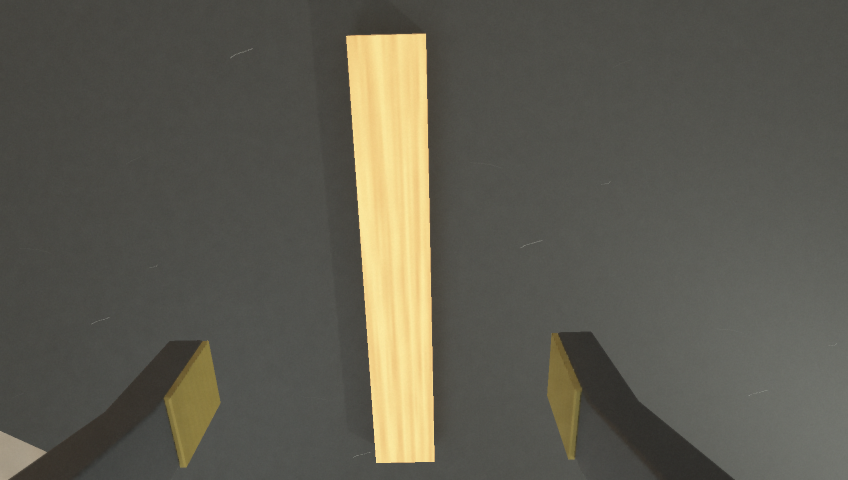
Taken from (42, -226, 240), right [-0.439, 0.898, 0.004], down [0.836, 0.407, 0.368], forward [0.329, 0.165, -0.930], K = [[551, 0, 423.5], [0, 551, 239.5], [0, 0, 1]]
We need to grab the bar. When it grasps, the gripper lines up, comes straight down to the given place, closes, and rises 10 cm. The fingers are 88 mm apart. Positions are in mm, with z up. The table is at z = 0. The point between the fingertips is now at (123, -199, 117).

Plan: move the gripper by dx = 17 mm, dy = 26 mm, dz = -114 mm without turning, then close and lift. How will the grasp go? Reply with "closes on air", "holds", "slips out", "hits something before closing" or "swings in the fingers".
holds

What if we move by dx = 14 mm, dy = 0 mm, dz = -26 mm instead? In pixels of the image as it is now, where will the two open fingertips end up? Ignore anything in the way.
(230, 356) and (507, 350)

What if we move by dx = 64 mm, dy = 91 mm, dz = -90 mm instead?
(420, 433) and (603, 429)

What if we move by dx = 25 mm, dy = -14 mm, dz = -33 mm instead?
(185, 352) and (451, 347)
